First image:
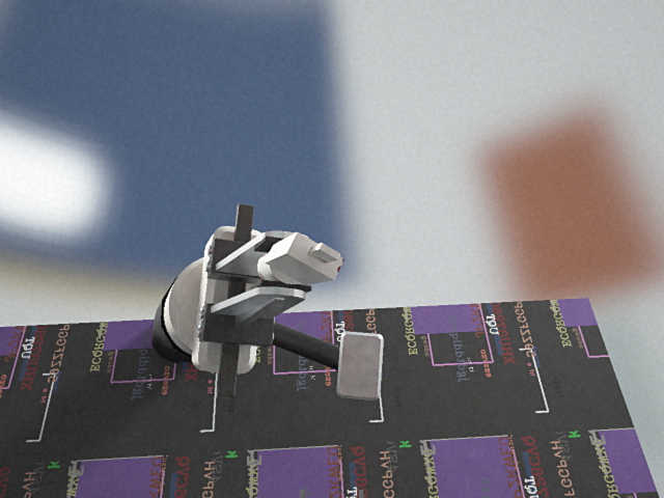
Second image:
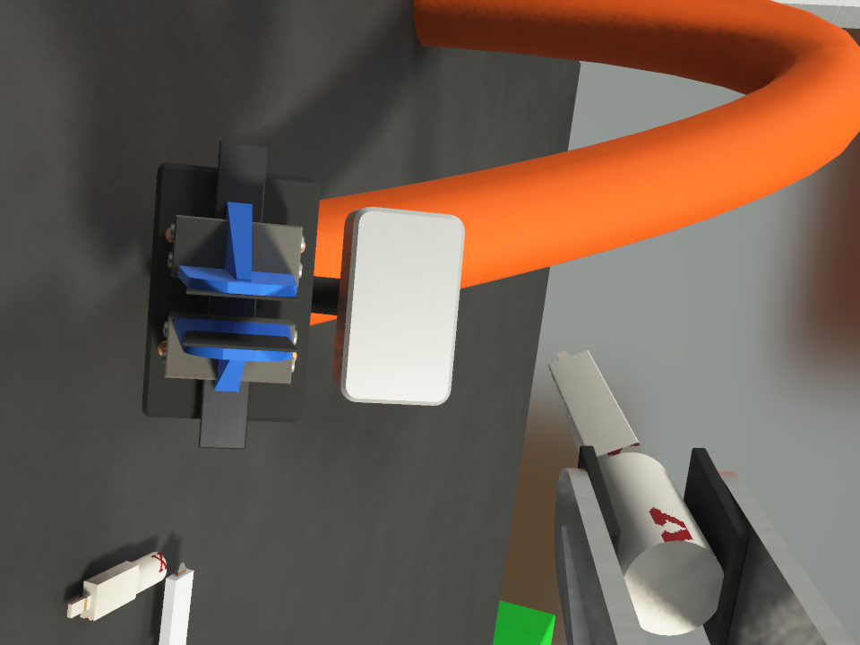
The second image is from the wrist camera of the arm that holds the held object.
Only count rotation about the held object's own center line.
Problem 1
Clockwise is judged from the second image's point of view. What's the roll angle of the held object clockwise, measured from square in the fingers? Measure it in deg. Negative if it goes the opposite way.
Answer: -21.2

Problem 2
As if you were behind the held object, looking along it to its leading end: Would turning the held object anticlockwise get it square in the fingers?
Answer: No
